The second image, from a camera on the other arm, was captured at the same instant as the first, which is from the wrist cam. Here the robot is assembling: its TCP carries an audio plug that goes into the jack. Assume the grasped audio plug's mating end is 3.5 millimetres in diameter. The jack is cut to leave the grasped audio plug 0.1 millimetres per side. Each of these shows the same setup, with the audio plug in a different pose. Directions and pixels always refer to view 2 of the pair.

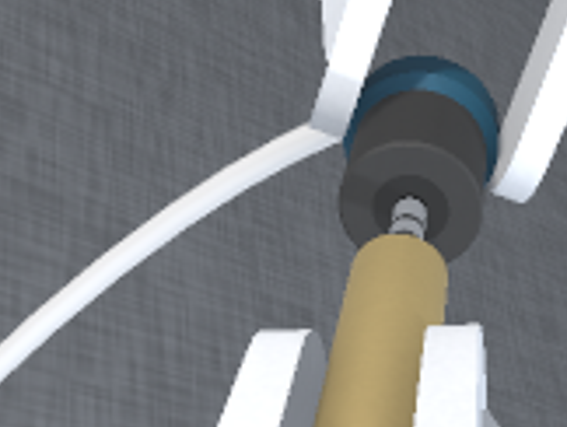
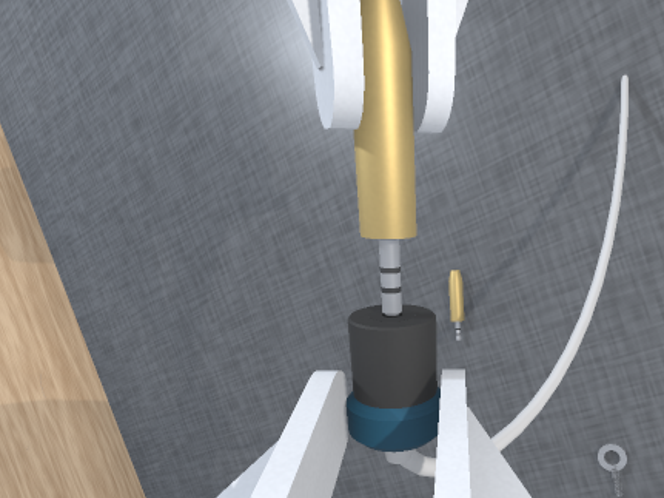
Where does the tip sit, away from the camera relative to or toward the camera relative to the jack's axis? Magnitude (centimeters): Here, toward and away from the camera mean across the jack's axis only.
0.0 cm
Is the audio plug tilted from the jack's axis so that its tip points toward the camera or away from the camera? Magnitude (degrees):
0.0°
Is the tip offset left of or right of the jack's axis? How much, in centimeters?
0.0 cm
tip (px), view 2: (392, 314)
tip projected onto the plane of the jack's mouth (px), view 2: (392, 314)

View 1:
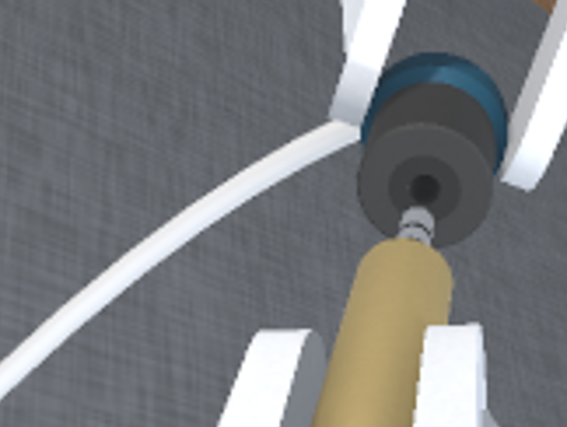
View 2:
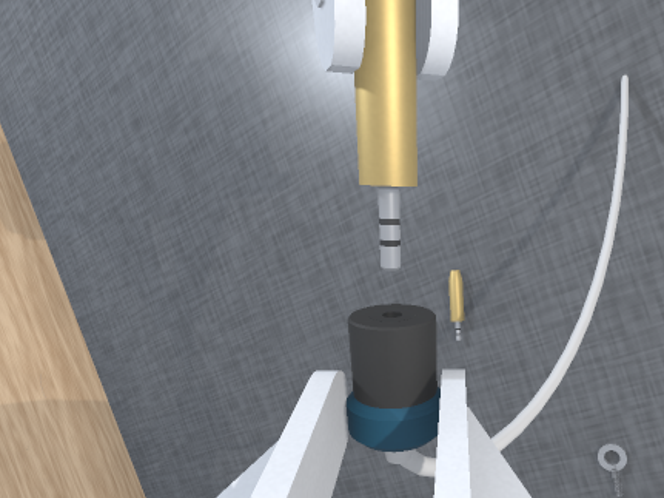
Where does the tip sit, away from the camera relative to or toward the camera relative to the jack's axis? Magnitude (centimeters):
0.0 cm
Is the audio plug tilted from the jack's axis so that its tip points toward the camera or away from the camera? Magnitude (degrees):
toward, 0.8°
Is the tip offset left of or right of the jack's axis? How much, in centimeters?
0.0 cm
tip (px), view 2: (390, 269)
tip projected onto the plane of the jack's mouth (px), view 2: (393, 314)

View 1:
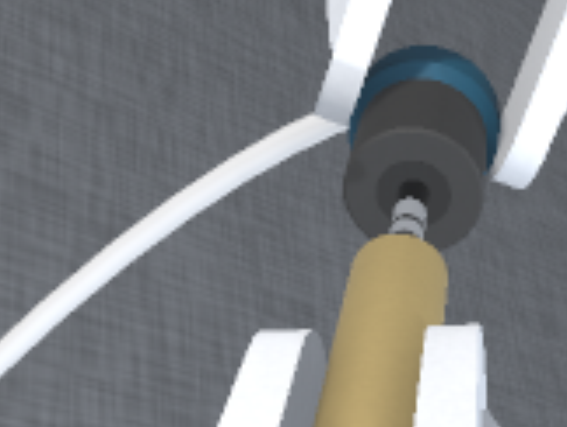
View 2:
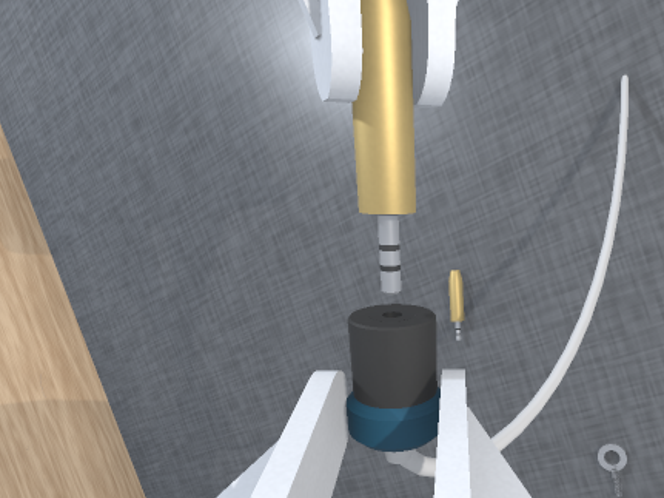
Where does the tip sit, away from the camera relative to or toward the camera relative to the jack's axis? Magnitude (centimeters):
0.0 cm
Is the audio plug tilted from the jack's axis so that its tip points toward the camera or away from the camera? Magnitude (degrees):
0.0°
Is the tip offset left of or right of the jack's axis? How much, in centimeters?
0.0 cm
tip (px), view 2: (391, 293)
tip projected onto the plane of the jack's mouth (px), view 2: (392, 315)
